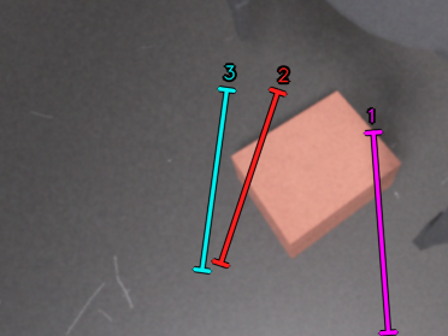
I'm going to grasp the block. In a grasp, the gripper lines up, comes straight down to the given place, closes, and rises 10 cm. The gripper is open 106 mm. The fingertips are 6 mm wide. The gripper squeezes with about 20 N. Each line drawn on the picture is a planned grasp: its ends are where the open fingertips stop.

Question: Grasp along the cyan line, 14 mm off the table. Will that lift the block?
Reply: No
